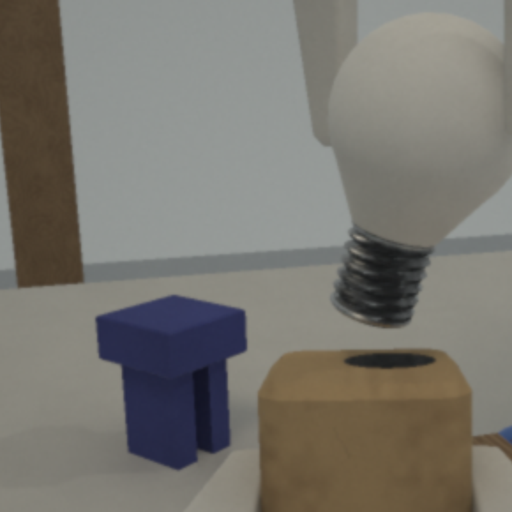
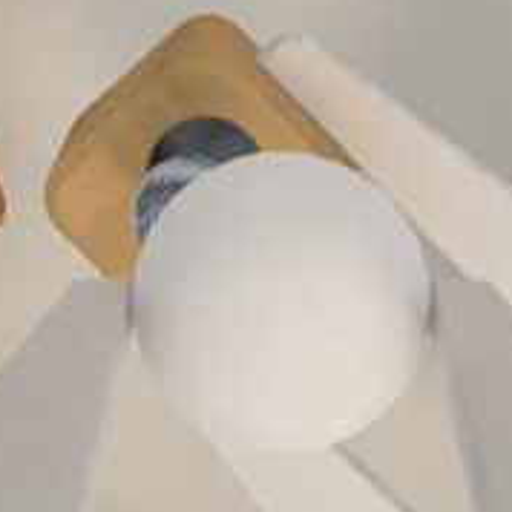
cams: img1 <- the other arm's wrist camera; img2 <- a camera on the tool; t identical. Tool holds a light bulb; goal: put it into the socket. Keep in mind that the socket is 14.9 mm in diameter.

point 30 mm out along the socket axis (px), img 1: (387, 171)
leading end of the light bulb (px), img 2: (183, 208)
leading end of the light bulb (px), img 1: (370, 311)
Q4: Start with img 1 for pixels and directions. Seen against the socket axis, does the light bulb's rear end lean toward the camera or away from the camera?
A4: toward
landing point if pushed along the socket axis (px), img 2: (187, 187)
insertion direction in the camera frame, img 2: [0.06, -0.25, 0.97]
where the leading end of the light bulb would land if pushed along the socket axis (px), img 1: (370, 360)
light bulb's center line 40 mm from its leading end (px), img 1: (445, 61)
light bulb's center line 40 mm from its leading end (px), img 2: (313, 330)
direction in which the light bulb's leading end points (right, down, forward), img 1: [-0.26, 0.90, 0.36]
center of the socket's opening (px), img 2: (206, 173)
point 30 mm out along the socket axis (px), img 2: (193, 261)
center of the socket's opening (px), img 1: (389, 360)
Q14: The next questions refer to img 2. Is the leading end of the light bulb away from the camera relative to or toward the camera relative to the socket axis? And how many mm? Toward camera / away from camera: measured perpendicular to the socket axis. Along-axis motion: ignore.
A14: away, 2.2 mm
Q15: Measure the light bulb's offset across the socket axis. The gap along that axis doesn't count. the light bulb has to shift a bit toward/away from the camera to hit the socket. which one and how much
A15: toward, 2.2 mm
